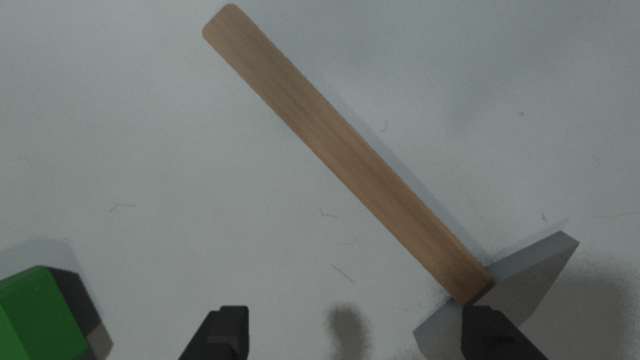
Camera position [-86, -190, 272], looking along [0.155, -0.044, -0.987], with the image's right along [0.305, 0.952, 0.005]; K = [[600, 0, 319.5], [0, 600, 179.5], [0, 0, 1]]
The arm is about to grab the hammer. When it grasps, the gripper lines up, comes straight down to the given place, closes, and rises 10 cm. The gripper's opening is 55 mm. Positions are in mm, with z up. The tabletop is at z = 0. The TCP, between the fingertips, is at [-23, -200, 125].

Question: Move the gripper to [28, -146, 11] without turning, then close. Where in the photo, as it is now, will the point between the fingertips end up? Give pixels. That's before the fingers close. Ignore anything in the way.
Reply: [484, 293]

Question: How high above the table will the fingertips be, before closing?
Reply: 11 mm

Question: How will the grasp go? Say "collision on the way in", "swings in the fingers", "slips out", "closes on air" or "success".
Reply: success

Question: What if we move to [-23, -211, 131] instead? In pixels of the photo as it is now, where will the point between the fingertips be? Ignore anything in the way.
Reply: [313, 351]

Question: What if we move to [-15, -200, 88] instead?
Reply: [354, 302]

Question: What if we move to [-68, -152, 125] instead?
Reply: [485, 103]

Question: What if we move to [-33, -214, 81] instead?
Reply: [295, 260]

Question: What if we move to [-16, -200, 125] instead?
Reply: [362, 350]

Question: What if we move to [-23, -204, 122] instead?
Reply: [338, 330]

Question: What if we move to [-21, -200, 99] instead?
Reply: [351, 298]
